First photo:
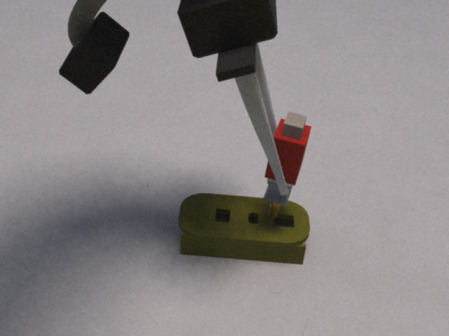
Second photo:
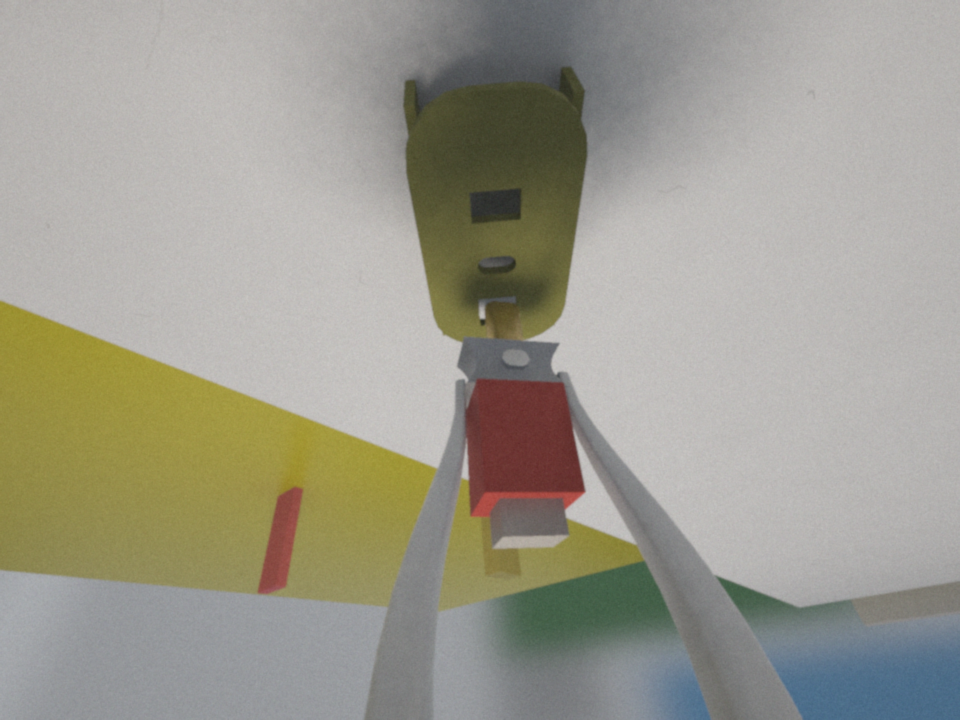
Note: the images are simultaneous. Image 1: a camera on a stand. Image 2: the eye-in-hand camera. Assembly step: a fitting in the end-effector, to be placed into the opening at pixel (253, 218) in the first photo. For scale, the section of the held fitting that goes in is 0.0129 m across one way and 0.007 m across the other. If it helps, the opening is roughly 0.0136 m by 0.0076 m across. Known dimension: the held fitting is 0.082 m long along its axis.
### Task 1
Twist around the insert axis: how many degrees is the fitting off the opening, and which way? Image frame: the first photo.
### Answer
13°, clockwise
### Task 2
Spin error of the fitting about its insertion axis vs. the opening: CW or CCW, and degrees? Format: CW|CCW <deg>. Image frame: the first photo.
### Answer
CW 13
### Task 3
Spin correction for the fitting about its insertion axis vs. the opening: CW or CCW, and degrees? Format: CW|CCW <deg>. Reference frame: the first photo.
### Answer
CCW 13
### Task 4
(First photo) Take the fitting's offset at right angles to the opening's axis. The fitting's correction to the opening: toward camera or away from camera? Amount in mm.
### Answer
Toward camera, 1.9 mm.
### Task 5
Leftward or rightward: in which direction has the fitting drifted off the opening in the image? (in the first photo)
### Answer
Rightward
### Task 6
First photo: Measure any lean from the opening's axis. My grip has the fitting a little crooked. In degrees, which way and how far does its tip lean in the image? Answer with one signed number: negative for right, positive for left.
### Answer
4°
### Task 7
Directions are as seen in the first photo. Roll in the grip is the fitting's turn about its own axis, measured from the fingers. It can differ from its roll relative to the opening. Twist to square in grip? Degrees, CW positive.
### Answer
-13°
